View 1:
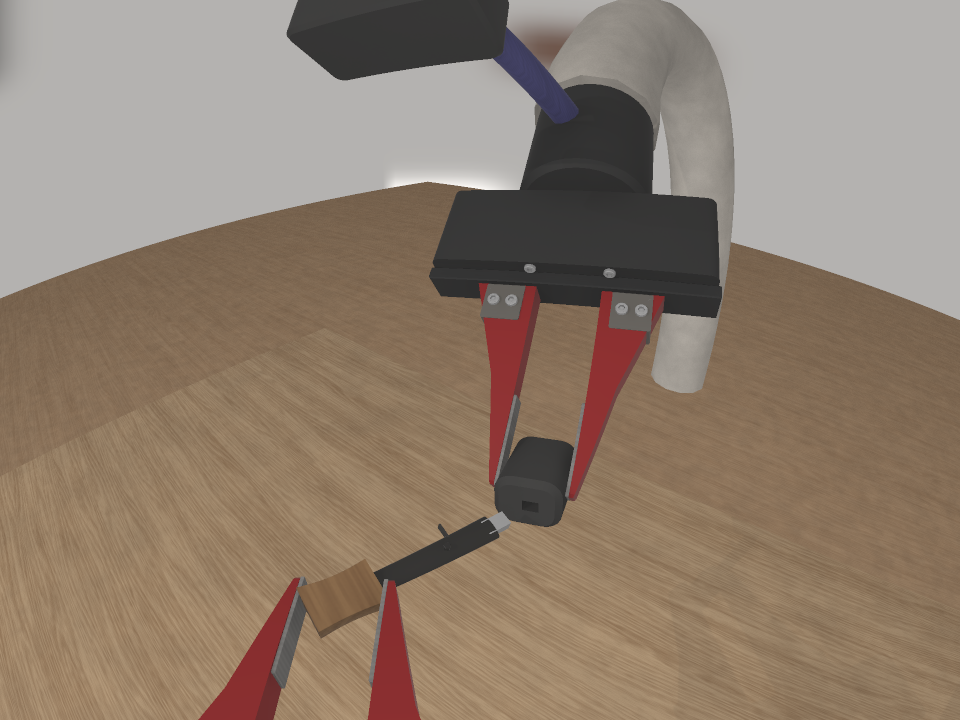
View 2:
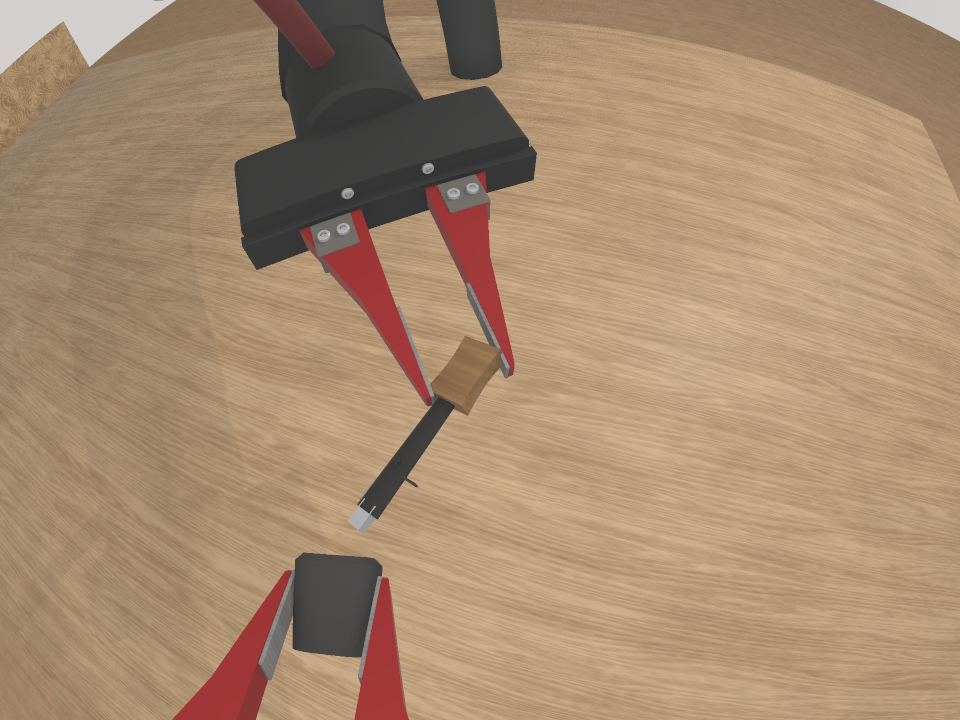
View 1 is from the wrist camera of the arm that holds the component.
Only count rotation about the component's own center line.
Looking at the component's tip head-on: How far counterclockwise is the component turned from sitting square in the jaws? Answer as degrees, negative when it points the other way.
22

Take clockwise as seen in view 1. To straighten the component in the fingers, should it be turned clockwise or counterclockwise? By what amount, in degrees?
counterclockwise, 22 deg

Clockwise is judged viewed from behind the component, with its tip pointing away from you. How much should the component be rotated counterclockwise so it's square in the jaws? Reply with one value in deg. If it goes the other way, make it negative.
22

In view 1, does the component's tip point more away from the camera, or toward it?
away

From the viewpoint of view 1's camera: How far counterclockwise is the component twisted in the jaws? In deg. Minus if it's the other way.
-22
